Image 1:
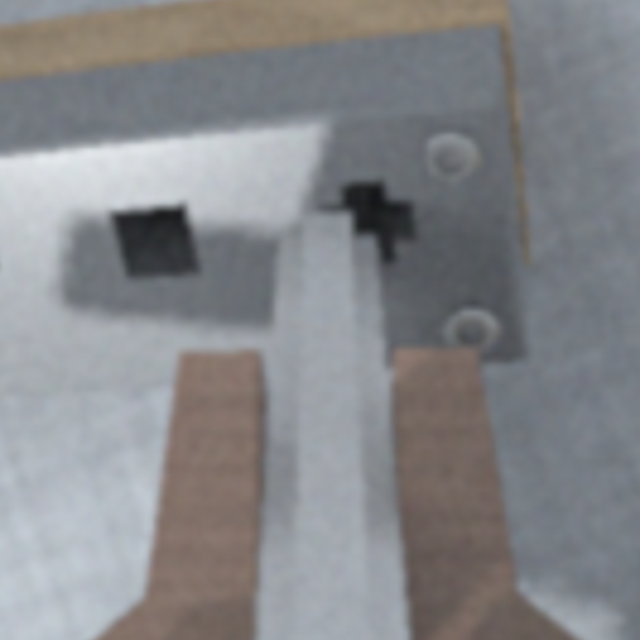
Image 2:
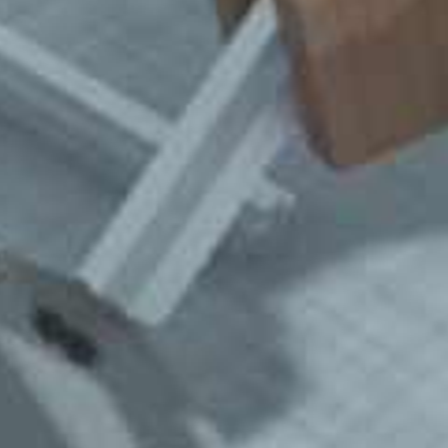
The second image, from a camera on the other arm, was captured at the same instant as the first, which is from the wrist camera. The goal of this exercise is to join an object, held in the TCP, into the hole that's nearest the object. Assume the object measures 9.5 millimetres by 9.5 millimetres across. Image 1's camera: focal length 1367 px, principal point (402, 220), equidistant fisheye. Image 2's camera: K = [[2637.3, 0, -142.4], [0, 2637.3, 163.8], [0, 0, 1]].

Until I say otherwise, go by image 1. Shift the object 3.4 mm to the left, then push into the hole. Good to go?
Not yet. That move goes the wrong way. Swing the object's tail end 7 degrees to the left and 2 degrees away from the viewer, pivoting on its tip. Roll it 8 degrees anticlockwise, as seen from its tail end. Shift the object 3.4 mm to the right. Then slide it straight in.
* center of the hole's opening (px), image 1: (368, 224)
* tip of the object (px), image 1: (327, 254)
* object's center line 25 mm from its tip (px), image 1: (328, 387)
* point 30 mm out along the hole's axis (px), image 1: (336, 378)
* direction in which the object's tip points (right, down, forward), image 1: [-0.05, -0.43, 0.90]
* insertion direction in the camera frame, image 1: [0.07, -0.44, 0.90]
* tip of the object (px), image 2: (118, 301)
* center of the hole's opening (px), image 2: (64, 336)
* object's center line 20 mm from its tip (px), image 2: (224, 142)
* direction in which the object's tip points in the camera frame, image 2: [-0.52, 0.82, 0.23]
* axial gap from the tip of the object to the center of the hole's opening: 7.7 mm
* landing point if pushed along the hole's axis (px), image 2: (74, 355)
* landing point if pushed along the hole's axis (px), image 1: (335, 220)

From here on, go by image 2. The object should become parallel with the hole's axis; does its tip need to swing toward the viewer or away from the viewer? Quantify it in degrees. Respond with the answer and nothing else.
5 degrees away
